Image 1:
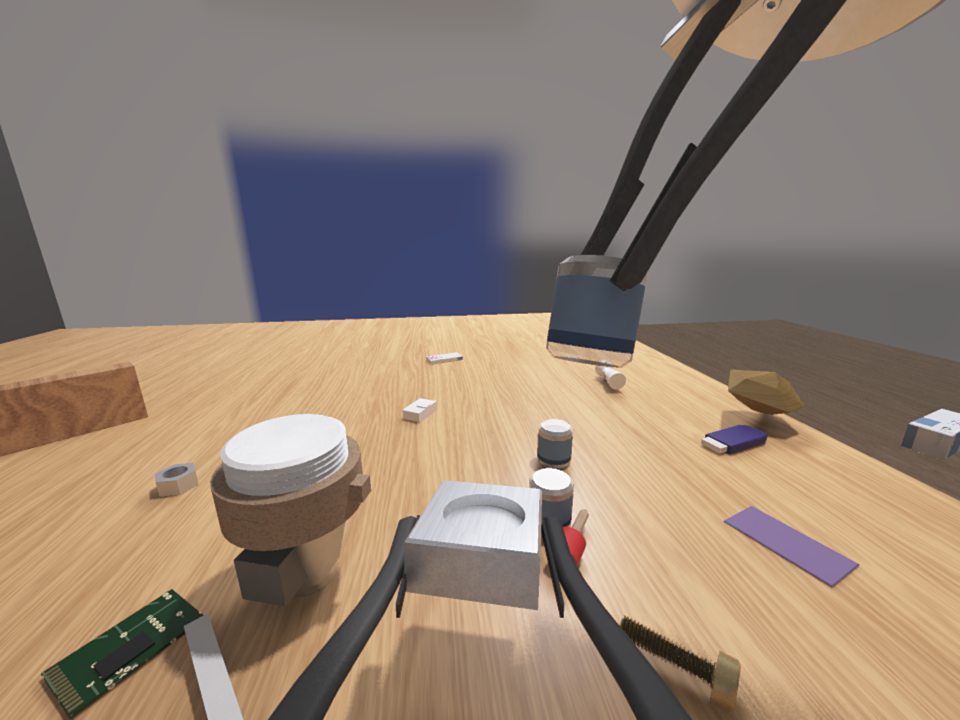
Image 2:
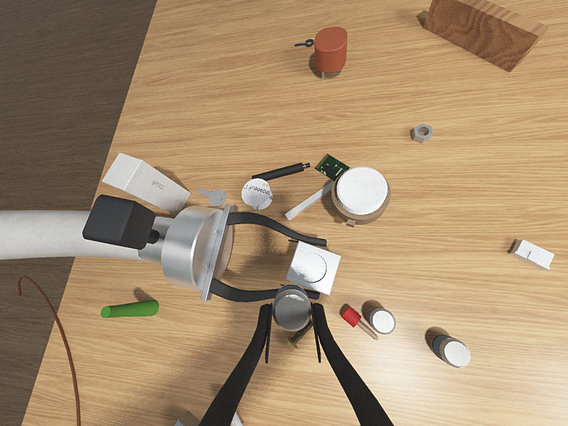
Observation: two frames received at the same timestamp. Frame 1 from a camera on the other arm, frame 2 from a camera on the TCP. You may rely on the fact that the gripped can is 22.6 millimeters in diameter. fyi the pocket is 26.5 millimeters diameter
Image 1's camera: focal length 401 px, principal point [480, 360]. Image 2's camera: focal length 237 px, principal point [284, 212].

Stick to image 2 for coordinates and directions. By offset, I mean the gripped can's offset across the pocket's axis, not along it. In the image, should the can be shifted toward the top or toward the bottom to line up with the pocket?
Toward the top
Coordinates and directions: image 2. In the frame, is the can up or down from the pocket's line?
It's down from the line in the frame.
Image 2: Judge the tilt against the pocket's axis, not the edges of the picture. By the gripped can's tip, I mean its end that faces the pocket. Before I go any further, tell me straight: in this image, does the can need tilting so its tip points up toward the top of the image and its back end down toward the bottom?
No
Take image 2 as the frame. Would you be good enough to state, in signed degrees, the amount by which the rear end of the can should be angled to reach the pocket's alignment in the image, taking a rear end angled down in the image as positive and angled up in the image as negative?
-7°
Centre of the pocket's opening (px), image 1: [484, 512]
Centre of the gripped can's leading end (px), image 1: [586, 361]
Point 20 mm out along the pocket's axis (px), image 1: [485, 452]
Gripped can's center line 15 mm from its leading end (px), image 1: [595, 306]
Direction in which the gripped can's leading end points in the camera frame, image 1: [-0.14, 0.99, 0.10]
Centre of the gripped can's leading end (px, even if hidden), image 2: [291, 300]
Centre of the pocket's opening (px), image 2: [312, 267]
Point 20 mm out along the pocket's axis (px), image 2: [314, 266]
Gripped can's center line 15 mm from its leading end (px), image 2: [291, 306]
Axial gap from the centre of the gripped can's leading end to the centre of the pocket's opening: 51.2 mm
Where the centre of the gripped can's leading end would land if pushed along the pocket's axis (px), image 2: [291, 294]
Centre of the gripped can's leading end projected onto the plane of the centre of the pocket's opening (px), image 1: [576, 540]
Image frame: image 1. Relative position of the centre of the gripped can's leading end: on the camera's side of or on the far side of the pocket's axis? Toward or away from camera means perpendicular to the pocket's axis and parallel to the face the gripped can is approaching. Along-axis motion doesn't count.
Camera's side
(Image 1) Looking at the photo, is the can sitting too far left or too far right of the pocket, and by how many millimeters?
Too far right, 27.9 mm
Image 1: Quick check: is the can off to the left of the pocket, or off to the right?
It's off to the right.
